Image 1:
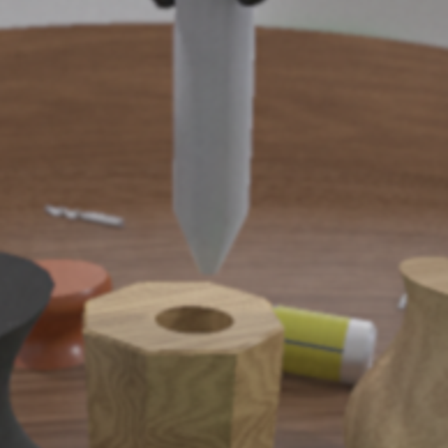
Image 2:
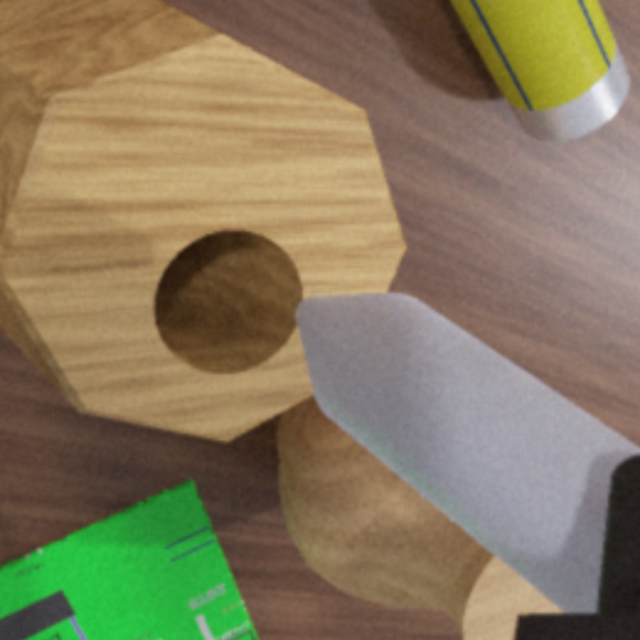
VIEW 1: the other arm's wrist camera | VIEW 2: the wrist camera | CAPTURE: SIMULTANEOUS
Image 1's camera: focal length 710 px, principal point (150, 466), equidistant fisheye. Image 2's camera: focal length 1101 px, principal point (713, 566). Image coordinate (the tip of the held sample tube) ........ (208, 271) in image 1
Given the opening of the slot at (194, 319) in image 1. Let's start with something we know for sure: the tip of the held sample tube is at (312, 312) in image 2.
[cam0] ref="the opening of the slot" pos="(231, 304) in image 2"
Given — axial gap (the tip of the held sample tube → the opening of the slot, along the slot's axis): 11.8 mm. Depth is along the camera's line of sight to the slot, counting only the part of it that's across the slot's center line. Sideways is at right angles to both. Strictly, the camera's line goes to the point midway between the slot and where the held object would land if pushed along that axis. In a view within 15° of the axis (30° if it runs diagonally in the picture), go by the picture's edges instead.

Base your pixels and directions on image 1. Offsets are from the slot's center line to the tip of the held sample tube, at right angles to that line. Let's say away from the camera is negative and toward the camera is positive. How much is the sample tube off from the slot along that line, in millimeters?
-5.4 mm

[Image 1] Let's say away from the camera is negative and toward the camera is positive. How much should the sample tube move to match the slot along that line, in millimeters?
+5.4 mm

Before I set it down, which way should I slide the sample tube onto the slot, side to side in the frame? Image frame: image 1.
Left

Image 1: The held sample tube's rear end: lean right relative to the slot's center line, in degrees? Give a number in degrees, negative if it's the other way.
0

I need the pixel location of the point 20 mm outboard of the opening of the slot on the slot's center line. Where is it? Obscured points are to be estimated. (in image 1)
(196, 247)

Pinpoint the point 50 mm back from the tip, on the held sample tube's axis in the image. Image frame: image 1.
(213, 84)

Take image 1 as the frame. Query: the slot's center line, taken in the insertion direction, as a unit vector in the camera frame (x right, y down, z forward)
[0.00, 0.84, 0.55]

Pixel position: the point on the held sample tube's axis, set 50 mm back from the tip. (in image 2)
(535, 479)

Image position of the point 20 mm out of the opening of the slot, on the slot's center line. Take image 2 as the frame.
(303, 361)

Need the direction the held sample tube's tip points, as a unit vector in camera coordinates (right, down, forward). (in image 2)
[-0.70, -0.50, 0.51]

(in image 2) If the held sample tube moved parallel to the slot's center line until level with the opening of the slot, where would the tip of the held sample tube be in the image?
(270, 281)

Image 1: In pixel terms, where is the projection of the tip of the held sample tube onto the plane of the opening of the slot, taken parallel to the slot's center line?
(207, 312)
